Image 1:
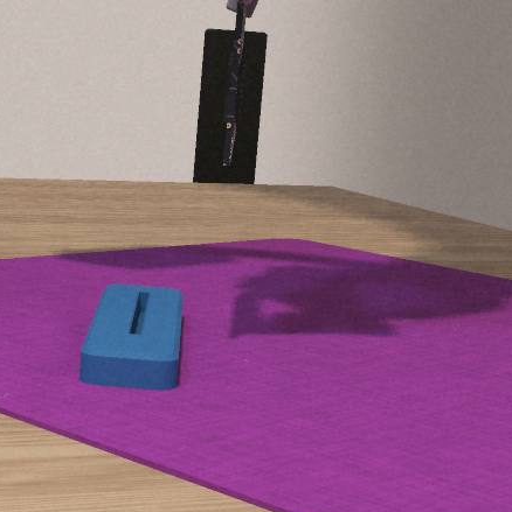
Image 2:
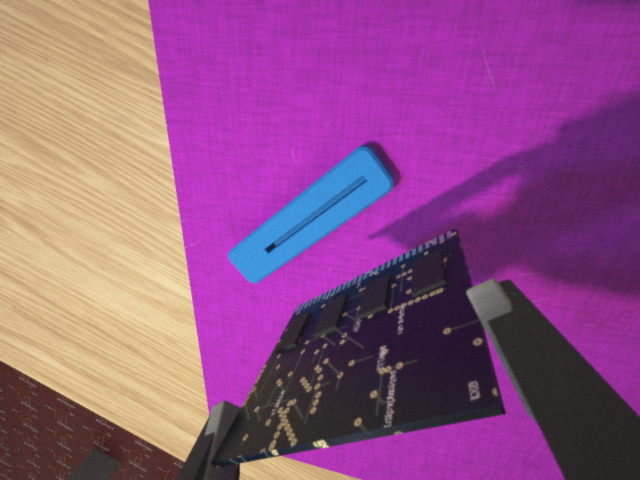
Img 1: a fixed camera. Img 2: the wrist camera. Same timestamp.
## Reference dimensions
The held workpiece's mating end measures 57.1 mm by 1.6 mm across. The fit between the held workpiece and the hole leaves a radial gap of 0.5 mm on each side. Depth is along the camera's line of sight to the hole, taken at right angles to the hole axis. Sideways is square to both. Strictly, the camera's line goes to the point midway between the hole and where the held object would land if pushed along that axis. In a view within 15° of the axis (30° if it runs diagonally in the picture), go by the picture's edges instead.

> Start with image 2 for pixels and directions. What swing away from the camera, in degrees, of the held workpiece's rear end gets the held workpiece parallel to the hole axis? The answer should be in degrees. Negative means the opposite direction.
-3
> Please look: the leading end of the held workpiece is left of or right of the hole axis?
Right
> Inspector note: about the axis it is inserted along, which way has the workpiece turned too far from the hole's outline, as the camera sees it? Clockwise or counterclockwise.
clockwise
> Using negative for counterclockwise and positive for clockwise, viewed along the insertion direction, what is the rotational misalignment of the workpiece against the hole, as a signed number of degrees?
+2°
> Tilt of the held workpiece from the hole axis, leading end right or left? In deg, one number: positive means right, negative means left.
2
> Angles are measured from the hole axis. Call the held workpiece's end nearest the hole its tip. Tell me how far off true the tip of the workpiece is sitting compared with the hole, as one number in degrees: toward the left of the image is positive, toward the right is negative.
-2°
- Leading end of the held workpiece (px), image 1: [229, 149]
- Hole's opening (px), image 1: [140, 310]
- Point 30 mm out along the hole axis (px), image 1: [149, 190]
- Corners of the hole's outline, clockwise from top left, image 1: [139, 290], [149, 290], [140, 334], [129, 333]
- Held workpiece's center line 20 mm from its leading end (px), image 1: [236, 70]
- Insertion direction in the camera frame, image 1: [-0.07, 0.98, 0.20]
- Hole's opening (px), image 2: [311, 218]
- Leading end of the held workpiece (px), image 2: [366, 274]
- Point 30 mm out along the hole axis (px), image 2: [289, 246]
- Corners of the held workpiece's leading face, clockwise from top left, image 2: [299, 305], [452, 228], [455, 233], [302, 308]
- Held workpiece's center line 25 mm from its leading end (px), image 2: [350, 330]
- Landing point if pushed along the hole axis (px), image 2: [376, 227]
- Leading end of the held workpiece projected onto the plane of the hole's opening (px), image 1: [216, 301]
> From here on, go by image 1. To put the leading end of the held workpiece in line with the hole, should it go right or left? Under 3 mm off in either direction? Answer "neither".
Left
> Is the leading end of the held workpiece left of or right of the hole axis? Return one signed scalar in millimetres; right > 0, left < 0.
19.2
